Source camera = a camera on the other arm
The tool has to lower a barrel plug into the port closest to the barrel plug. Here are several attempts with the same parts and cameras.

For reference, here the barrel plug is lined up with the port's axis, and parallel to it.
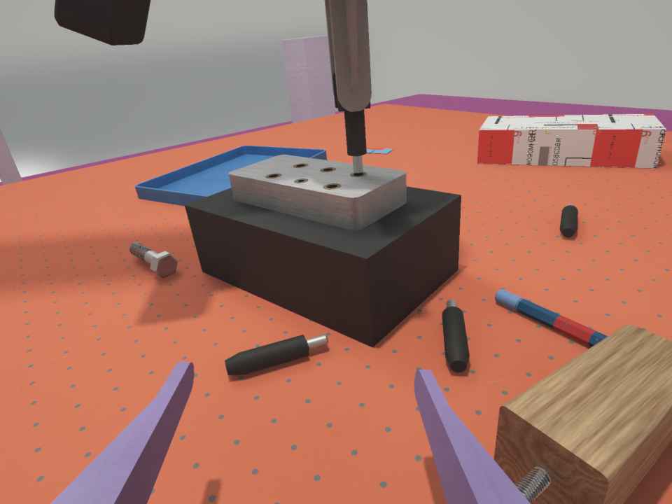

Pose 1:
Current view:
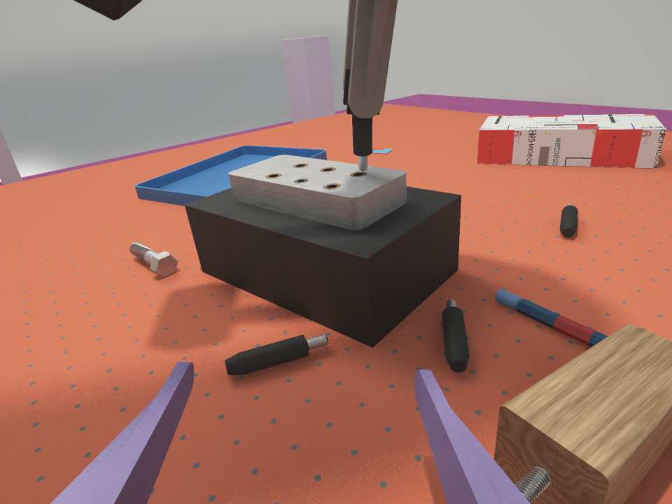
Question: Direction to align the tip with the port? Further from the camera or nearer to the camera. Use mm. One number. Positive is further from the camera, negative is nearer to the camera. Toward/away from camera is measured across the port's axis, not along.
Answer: -2.8
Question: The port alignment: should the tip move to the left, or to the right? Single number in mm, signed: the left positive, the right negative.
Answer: 2.8
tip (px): (363, 169)
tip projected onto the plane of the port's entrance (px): (363, 172)

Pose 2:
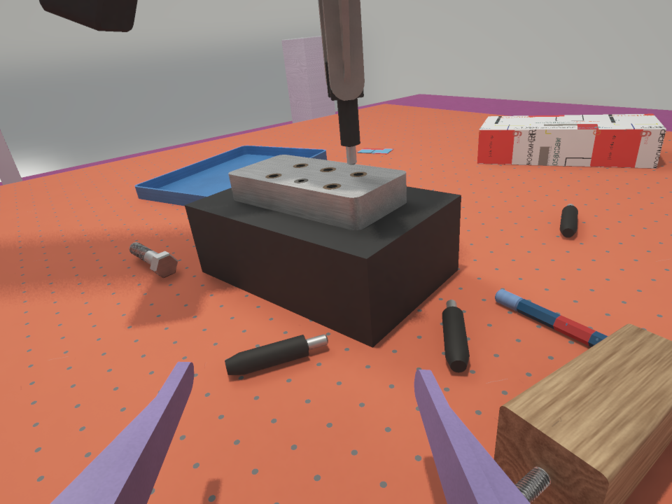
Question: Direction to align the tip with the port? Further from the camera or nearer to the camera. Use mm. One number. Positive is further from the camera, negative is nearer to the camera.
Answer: 1.4
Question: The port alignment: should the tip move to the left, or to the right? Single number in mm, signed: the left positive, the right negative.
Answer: -3.2
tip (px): (352, 164)
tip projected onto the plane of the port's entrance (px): (353, 175)
